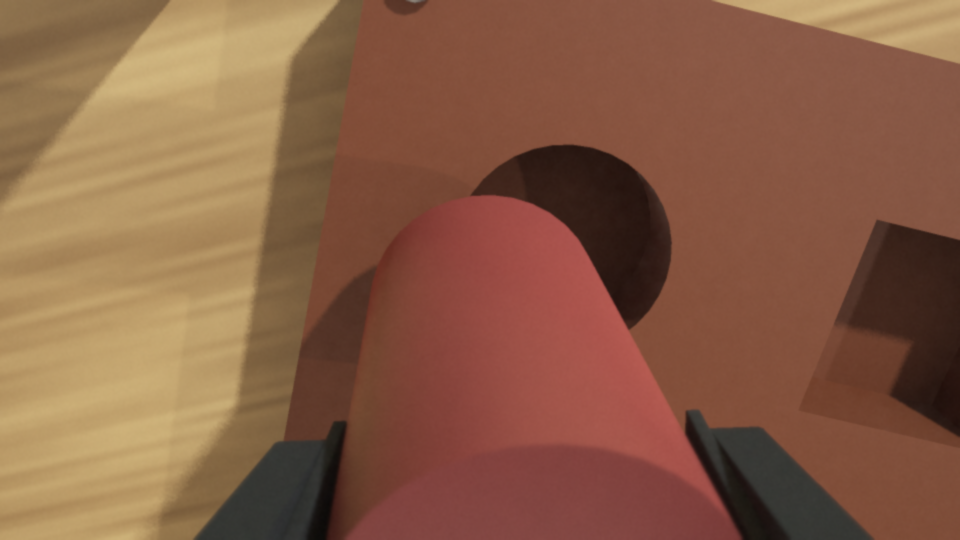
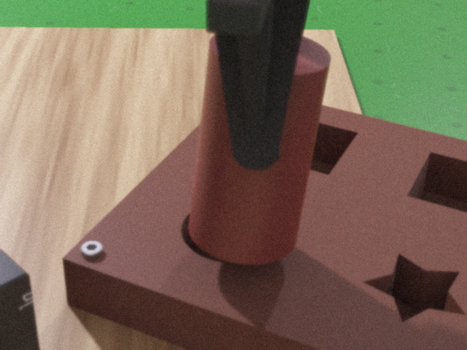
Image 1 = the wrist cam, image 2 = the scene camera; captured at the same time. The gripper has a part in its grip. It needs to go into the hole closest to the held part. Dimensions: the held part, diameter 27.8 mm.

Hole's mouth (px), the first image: [562, 253]
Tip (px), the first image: [484, 304]
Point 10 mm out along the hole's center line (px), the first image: [568, 277]
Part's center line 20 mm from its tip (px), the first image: [497, 387]
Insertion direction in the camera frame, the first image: [0.03, -0.31, 0.95]
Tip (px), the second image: [242, 231]
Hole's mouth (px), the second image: [233, 229]
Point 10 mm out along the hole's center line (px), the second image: [234, 199]
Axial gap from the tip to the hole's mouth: 8 mm
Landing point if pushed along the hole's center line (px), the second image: [241, 255]
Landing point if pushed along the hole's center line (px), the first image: [485, 285]

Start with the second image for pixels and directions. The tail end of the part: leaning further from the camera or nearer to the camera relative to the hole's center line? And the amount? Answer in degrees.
4.0° further

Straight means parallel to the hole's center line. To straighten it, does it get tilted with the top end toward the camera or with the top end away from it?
Top toward

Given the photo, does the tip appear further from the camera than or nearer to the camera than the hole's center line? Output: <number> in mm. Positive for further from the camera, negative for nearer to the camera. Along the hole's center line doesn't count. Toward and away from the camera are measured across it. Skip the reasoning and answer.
-11

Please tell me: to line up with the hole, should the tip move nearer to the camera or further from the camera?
Further

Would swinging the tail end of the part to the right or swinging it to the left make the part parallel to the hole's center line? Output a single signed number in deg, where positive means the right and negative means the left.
-5.1

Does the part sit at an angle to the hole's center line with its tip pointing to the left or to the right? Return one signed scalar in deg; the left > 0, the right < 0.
5.1

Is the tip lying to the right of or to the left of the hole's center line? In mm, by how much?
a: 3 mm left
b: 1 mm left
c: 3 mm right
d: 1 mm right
c
